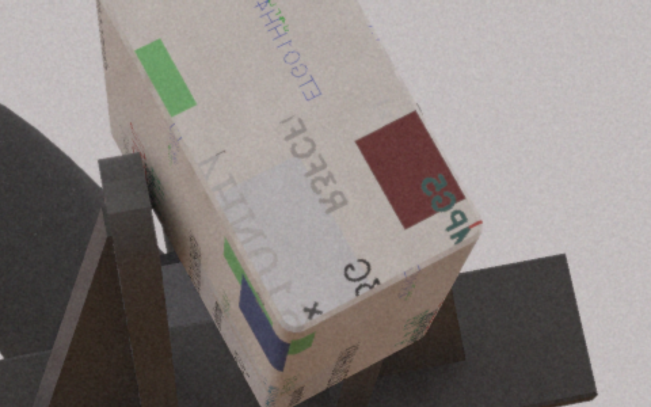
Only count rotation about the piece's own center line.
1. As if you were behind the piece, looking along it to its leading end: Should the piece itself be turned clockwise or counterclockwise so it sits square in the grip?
Counterclockwise
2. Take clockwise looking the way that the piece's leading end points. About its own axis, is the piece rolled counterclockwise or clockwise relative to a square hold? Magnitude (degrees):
17° clockwise
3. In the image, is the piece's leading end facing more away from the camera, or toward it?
Toward
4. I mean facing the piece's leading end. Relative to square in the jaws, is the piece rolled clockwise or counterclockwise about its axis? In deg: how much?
17° counterclockwise
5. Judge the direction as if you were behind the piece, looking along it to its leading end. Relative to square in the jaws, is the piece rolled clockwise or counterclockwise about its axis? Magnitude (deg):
17° clockwise
